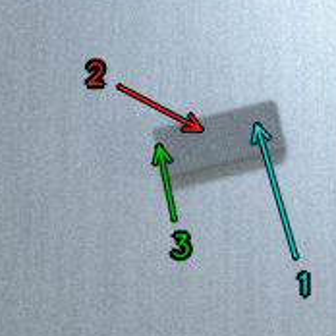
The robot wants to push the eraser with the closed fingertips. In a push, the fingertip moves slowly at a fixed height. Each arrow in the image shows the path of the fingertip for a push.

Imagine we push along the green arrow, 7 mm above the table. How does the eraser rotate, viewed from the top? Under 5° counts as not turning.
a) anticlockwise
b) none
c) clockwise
c
